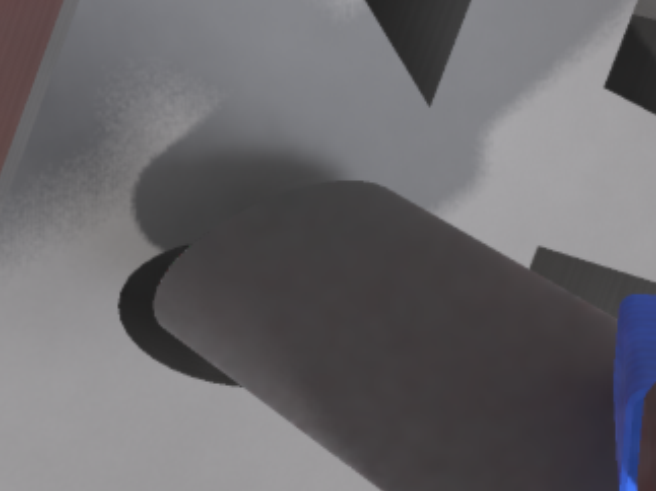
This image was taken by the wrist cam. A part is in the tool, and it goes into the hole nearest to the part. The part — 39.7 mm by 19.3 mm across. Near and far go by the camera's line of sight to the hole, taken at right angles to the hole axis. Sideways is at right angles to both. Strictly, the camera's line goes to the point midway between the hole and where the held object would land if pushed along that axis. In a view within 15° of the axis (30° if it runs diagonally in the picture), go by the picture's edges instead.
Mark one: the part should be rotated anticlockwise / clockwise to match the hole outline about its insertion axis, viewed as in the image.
clockwise

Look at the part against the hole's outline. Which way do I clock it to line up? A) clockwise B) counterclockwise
A

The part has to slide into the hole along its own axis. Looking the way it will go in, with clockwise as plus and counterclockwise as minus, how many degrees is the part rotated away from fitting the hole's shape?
-22°

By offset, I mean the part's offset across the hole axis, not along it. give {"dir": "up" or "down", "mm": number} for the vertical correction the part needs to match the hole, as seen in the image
{"dir": "down", "mm": 8.3}

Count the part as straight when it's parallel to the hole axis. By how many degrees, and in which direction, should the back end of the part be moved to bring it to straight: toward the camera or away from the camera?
16°, toward the camera

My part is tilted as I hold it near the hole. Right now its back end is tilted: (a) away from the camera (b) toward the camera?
a

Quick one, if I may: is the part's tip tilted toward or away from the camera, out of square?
Toward

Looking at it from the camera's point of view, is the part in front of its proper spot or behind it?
front

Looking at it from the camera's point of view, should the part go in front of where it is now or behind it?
behind
